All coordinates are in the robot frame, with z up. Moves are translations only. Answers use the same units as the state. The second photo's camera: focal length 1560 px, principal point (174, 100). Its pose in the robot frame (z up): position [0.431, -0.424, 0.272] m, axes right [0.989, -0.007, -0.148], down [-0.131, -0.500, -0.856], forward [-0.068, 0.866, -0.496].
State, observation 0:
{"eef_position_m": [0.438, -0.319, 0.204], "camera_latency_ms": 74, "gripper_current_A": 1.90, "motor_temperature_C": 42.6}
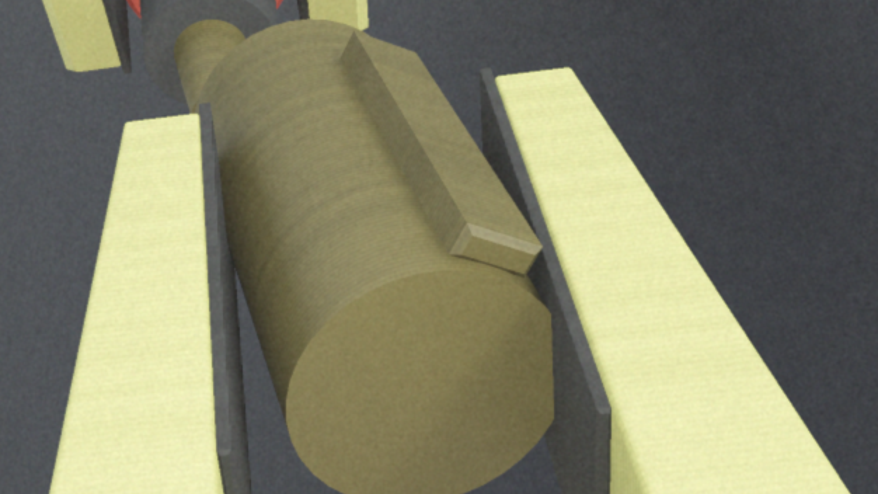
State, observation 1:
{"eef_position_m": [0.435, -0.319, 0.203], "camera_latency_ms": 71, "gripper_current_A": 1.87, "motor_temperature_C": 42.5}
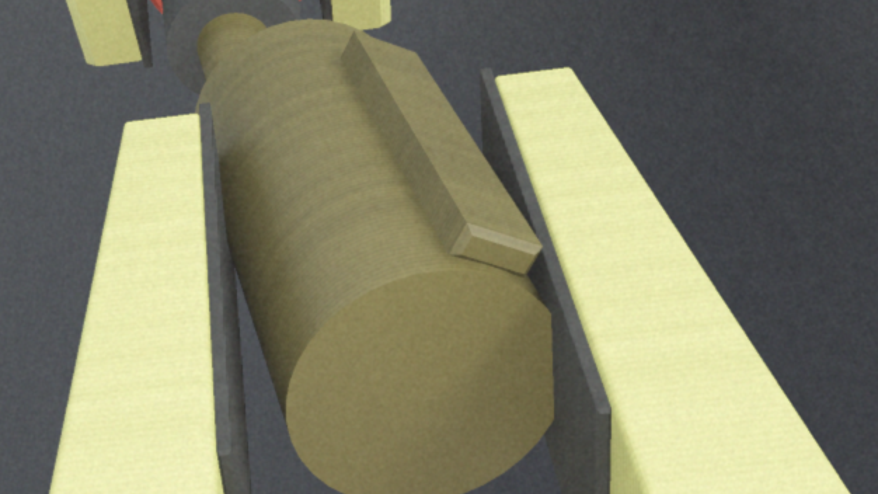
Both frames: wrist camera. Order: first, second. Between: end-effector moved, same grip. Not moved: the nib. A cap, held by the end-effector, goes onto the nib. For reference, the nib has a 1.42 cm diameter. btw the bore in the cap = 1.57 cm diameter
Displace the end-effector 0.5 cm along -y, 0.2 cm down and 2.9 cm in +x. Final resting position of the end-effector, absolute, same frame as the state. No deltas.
[0.464, -0.324, 0.201]
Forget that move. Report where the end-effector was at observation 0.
[0.438, -0.319, 0.204]
